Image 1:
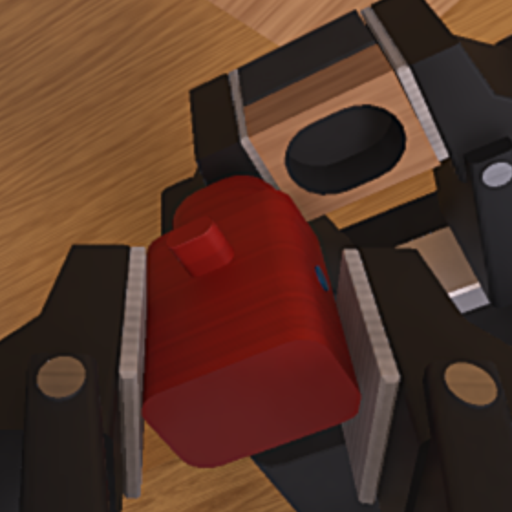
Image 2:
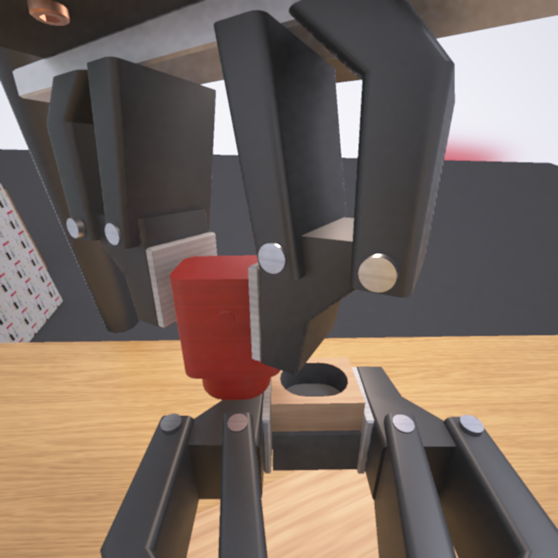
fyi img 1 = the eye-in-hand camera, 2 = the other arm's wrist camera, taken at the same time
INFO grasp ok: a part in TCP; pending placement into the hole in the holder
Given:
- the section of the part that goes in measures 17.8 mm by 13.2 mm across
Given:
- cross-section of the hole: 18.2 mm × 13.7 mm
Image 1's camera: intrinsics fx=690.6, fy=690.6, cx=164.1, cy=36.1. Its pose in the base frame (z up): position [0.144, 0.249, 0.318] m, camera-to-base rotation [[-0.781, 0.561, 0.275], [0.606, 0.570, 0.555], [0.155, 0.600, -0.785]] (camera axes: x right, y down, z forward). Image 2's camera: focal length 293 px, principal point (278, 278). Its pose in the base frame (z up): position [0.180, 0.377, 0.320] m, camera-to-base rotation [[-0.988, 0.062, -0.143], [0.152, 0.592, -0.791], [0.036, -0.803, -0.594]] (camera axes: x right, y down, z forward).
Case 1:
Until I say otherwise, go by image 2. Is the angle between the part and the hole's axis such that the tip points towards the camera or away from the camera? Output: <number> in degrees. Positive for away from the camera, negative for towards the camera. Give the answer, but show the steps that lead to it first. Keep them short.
If it were straight, the part would be seen about 51° from end-on
It's seen about 49° from end-on
Its tail end leans 51 - 49 = 2° towards the camera, so its tip points away from the camera
Answer: 2
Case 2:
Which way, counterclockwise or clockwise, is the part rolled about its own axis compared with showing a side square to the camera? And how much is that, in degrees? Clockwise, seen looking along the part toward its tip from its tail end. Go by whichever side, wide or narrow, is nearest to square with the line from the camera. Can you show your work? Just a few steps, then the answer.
Across its tip, its midline runs from (205, 382) to (269, 381)
Square to the camera, that would run from (205, 386) to (268, 377)
So it's rolled about 10° clockwise
Answer: 10° clockwise
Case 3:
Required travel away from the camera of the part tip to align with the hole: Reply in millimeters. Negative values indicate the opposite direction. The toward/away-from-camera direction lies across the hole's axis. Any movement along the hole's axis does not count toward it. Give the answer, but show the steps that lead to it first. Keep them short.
Image 2: tip at (237, 381), hole at (313, 378)
Image 1: tip at (228, 214), hole at (345, 151)
Let g be the gap along the axis, d the offset away from image 2's camera, and s the offset to the right in image 2
s ≈ -20.3 mm
In image 2 it looks -2.5 mm out along the axis: 0.78 g + 0.62 d + 0.1 s = -2.5
In image 1 it looks 3.4 mm out along the axis: 0.59 g - 0.8 d - 0.11 s = 3.4
Solving: g = 0.4 mm, d = -1.2 mm
Answer: 1.2
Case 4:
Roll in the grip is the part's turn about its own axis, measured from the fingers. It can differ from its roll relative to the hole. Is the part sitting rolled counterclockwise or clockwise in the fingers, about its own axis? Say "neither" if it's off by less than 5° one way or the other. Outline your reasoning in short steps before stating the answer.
Across its tip, its midline runs from (205, 382) to (269, 381)
Square in the fingers, that would run from (213, 371) to (264, 393)
So it's rolled about 30° counterclockwise
Answer: Counterclockwise
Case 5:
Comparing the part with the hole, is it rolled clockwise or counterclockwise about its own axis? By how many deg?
0°
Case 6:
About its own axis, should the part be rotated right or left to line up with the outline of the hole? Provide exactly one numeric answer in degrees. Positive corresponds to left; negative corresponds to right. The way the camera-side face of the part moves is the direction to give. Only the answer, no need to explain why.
0
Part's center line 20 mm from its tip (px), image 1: (240, 318)
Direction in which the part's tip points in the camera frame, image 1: [0.00, -0.44, 0.90]
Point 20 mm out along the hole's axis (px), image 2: (316, 311)
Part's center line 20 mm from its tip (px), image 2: (232, 315)
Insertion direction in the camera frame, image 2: [0.01, 0.94, 0.35]
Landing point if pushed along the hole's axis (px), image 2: (237, 382)
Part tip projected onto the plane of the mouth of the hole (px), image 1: (228, 212)
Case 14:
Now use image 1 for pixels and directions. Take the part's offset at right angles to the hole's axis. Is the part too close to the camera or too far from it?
Too far
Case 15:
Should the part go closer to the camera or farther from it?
Closer
